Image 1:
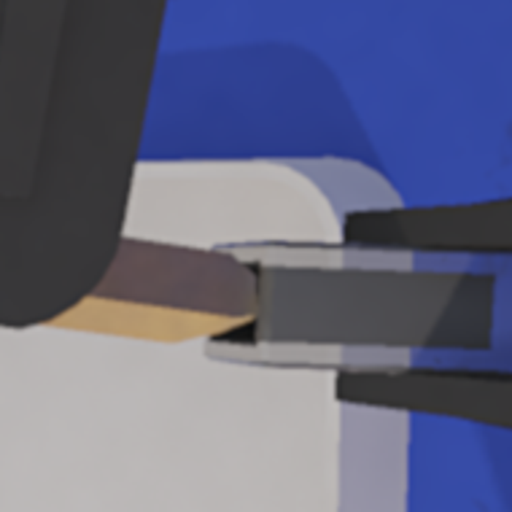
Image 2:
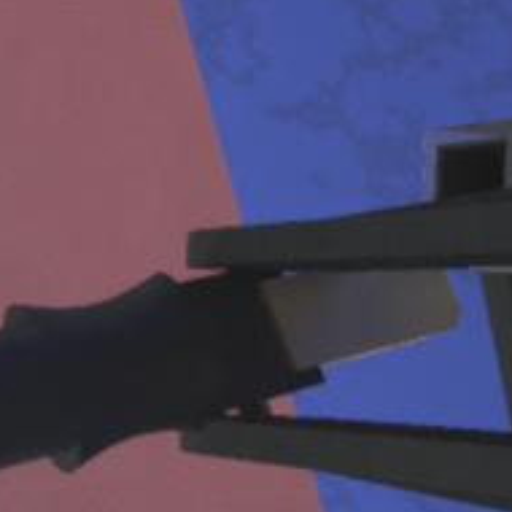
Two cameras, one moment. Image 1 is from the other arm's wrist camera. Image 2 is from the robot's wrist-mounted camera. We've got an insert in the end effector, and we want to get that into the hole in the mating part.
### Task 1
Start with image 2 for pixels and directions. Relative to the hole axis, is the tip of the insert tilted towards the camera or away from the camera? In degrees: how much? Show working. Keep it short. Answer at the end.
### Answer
Tip at x=435, y=289
30 mm back along its center line: x=171, y=355
If it were straight, that would be at x=139, y=277
The difference has a component of 32.0 px towards the camera
At about 9.14 px/mm, that's 32.0 / 9.14 = 3.5 mm
Its back end leans asin(3.5 / 30) = 7° that way, so its tip points away from the camera
=> 7° away

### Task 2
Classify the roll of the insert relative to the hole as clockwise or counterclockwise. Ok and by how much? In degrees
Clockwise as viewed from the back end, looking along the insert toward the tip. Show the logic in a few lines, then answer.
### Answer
Across its tip, its midline runs from x=424, y=264 to x=446, y=315
Matched to the hole, that would run from x=432, y=262 to x=438, y=316
So it's rolled about 17° counterclockwise
=> 17° counterclockwise

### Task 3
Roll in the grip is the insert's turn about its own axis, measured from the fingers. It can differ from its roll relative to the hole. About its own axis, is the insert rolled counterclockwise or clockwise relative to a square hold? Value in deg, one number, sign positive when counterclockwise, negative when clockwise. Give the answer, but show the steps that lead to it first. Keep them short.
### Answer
Across its tip, its midline runs from x=424, y=264 to x=446, y=315
Square in the fingers, that would run from x=432, y=262 to x=438, y=316
So it's rolled about 18° counterclockwise
=> 18

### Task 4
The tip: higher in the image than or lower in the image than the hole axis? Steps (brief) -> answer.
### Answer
Tip at x=435, y=289, hole at x=468, y=194
Gap along the axis ≈ 3.0 mm
Pushed straight in, it lands at x=463, y=290
Its miss has a component of 96.8 px down in the image
Scale that way ≈ 11.85 px/mm
Offset = 96.8 / 11.85 = 8.2 mm
=> lower

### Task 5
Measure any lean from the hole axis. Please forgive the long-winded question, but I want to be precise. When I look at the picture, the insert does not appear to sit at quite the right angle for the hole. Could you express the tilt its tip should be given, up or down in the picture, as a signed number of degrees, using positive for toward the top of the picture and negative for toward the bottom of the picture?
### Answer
-11°

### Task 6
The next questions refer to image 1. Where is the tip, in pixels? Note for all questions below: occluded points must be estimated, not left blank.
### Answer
x=236, y=304

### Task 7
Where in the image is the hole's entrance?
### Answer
x=233, y=303

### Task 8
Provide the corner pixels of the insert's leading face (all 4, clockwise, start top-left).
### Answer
x=217, y=294, x=255, y=276, x=257, y=316, x=218, y=332

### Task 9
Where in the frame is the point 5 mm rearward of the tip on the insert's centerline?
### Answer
x=174, y=295

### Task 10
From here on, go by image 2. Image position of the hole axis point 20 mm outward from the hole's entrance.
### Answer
x=278, y=182

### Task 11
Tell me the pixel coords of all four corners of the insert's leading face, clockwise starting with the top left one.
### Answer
x=409, y=269, x=440, y=258, x=462, y=309, x=430, y=320

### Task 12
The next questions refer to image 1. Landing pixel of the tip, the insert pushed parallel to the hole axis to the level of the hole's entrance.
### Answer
x=278, y=306
